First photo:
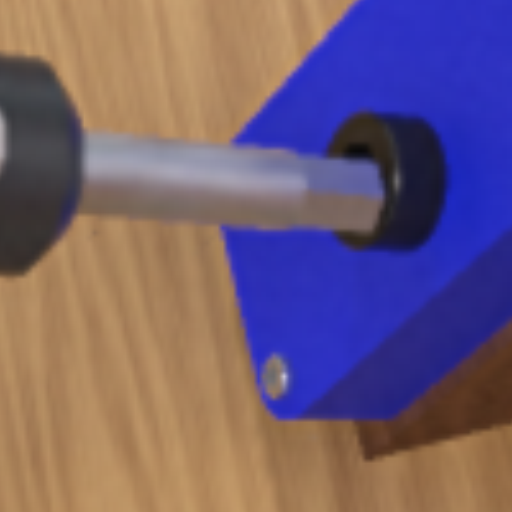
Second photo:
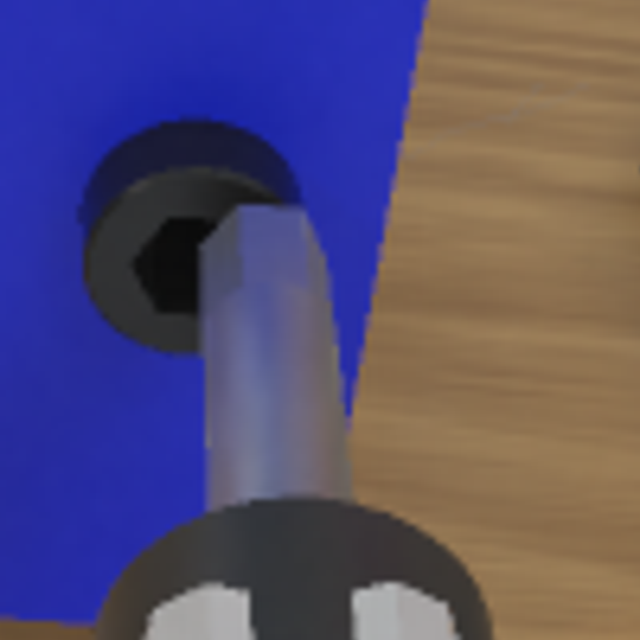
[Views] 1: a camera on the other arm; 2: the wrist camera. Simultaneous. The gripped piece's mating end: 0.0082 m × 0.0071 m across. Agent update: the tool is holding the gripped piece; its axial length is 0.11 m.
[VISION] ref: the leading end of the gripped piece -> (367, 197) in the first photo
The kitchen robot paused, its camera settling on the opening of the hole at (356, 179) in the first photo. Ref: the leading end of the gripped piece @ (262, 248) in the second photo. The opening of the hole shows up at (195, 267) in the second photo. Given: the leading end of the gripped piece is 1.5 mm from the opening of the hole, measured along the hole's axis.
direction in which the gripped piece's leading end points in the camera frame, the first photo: [0.84, 0.11, 0.53]
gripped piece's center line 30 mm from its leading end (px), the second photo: (284, 545)
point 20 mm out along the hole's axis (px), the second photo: (209, 454)
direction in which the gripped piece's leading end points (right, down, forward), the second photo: [0.04, -0.54, 0.84]
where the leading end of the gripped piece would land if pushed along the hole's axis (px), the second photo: (261, 235)
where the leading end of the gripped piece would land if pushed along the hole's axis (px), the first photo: (378, 198)
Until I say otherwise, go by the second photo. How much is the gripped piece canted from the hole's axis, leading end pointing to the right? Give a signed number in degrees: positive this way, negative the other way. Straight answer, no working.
1
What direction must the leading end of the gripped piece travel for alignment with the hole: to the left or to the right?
left
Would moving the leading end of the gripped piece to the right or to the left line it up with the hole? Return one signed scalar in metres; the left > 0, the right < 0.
0.004
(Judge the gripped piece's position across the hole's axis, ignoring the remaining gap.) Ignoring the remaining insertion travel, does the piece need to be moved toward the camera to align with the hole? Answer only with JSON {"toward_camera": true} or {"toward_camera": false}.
{"toward_camera": false}
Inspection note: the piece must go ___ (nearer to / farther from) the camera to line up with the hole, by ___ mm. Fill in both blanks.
Farther from, 2 mm
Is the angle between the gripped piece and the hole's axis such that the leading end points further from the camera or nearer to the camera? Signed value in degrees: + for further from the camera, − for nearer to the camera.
0
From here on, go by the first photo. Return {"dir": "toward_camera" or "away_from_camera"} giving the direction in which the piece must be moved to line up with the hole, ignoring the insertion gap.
{"dir": "away_from_camera"}
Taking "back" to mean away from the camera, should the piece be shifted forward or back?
back
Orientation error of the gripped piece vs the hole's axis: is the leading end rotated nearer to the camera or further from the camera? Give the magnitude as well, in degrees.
nearer, 1°
